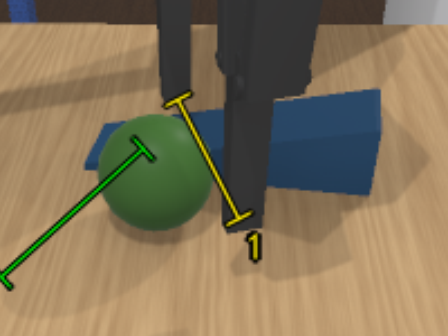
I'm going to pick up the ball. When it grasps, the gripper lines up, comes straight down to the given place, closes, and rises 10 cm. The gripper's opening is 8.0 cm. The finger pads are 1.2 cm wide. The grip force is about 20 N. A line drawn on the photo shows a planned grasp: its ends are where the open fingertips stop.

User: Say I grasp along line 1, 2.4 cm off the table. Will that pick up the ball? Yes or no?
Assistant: No
